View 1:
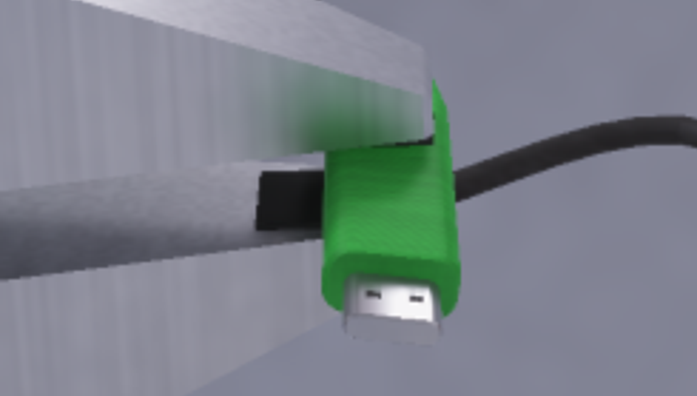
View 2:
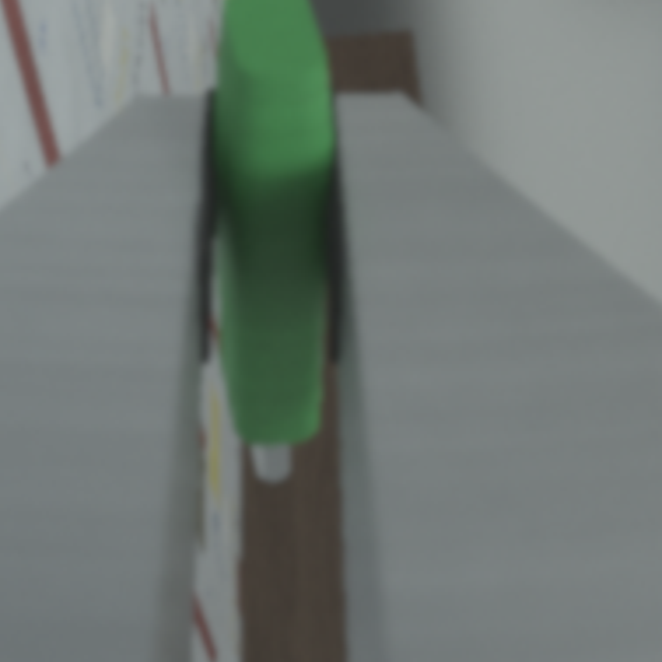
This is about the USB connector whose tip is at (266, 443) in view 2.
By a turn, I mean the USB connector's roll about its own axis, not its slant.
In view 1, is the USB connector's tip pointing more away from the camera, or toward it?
toward
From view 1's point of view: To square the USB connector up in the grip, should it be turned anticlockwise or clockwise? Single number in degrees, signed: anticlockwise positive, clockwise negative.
+9
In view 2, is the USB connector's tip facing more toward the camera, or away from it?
away
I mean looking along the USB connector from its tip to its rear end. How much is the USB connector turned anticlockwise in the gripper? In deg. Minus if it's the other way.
-9
